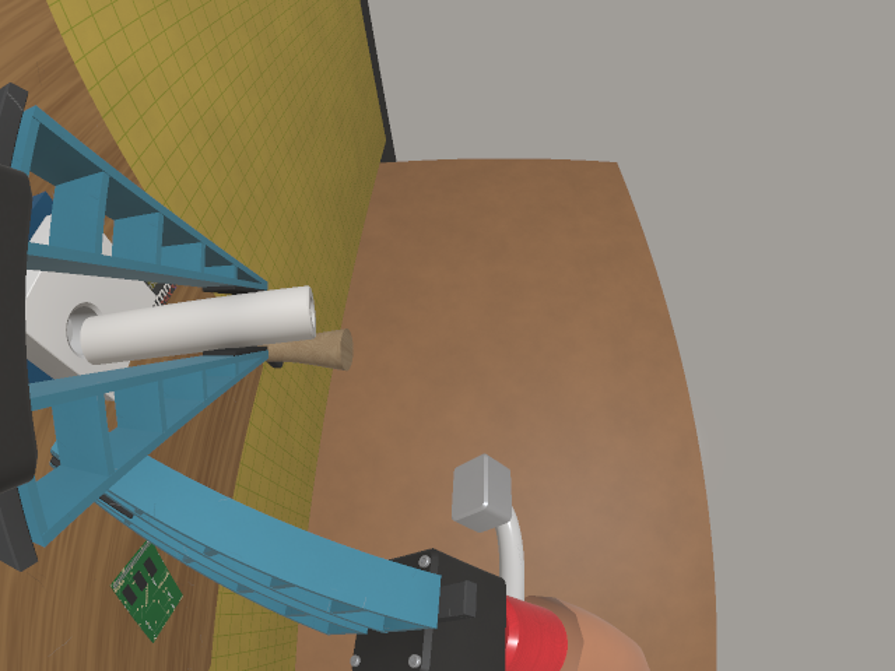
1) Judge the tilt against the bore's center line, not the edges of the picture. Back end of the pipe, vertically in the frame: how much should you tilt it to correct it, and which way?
6°, down
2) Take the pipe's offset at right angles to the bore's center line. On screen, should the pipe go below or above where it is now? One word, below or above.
above
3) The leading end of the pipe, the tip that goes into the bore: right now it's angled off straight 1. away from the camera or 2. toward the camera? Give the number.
2
